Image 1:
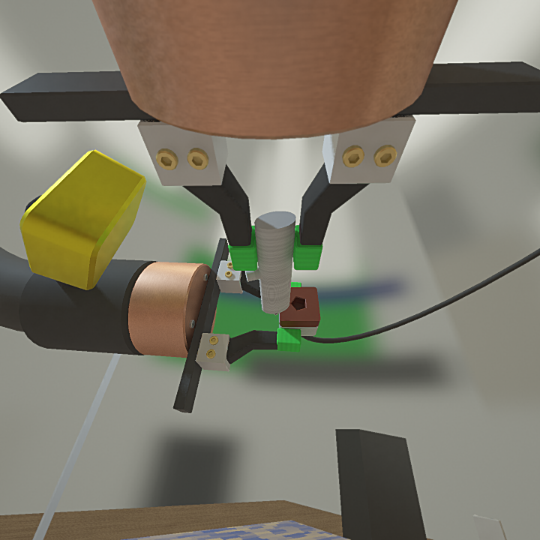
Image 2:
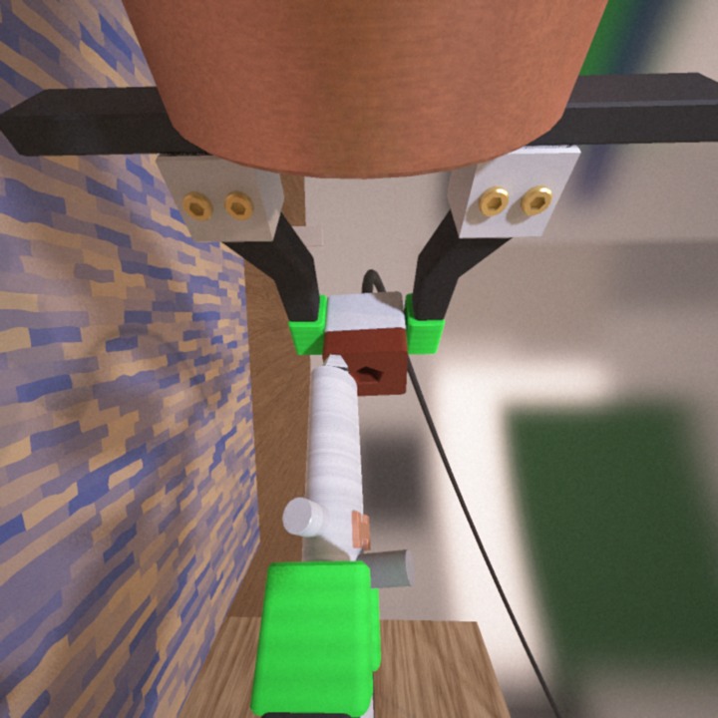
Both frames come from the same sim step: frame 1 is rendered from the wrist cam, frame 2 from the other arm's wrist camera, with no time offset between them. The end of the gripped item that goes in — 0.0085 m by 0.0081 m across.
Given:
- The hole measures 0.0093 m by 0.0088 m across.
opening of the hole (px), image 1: (299, 303)
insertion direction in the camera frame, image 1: [0.02, 0.59, 0.80]
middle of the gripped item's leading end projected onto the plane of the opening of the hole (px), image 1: (275, 314)
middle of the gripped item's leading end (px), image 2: (334, 359)
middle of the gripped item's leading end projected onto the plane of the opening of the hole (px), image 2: (334, 348)
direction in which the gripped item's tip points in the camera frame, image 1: [0.02, 0.64, 0.77]
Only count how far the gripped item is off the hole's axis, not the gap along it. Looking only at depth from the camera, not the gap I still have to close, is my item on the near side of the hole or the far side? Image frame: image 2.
It's on the near side.
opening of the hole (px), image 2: (367, 376)
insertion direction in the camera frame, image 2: [0.01, -0.81, 0.58]
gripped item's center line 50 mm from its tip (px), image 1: (275, 253)
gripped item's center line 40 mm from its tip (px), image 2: (334, 530)
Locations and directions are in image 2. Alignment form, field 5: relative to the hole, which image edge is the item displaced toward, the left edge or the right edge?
Left edge
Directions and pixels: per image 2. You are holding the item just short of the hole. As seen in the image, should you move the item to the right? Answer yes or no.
Yes
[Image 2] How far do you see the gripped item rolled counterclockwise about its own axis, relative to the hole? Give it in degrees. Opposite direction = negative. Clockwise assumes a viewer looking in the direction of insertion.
17
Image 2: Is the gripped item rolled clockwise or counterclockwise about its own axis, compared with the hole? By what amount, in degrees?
counterclockwise, 17°
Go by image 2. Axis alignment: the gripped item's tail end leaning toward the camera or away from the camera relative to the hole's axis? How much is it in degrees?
0°
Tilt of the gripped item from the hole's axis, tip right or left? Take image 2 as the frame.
left
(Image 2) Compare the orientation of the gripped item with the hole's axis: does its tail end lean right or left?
right
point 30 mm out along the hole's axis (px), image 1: (303, 275)
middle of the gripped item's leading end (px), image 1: (275, 311)
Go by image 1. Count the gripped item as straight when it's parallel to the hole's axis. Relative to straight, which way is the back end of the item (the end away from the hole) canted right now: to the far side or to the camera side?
Far side
